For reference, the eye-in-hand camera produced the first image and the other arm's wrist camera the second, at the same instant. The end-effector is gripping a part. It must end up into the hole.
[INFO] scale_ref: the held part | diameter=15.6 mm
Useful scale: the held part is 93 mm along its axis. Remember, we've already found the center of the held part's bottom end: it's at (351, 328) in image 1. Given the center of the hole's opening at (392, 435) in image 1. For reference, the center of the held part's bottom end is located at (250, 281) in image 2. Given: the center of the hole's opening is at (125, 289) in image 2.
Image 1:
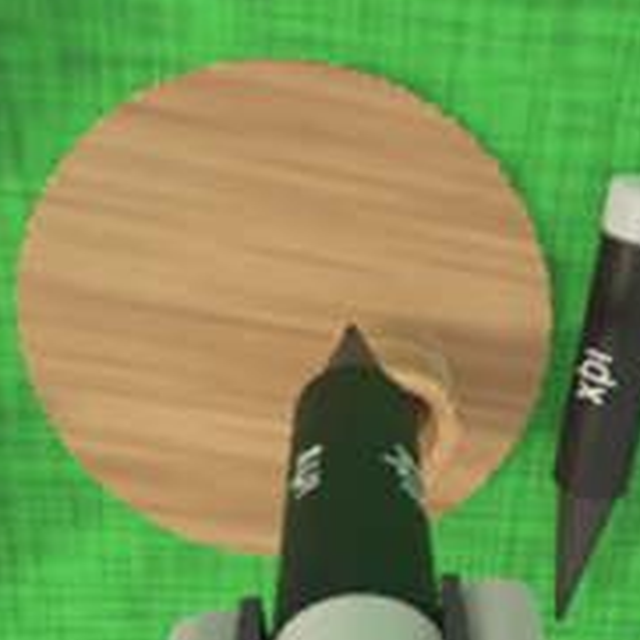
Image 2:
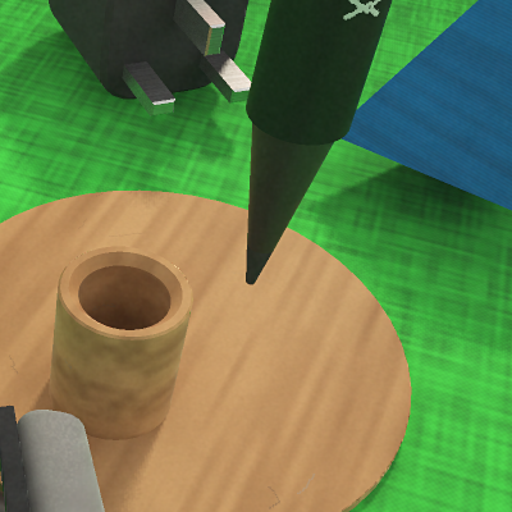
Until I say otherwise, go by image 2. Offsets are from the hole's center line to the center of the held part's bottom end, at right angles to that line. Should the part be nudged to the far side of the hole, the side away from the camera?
No
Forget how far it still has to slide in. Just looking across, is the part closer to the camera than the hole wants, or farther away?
farther away
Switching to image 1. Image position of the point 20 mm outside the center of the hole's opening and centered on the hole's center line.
(397, 494)
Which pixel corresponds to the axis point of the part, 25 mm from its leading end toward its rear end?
(353, 392)
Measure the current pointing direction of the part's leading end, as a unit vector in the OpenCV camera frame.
[-0.10, -0.46, 0.88]
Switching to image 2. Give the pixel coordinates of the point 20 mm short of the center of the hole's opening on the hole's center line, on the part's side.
(139, 198)
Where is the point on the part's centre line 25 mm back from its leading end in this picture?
(283, 163)
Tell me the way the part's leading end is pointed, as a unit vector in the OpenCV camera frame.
[-0.06, 0.71, 0.70]
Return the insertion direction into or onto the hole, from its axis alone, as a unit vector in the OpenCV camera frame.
[-0.05, 0.71, 0.70]
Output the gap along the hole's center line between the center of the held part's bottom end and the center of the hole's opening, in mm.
2.7
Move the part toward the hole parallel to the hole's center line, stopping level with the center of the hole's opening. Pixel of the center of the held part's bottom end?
(247, 293)
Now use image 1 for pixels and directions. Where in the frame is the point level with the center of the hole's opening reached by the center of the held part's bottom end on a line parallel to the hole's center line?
(351, 322)
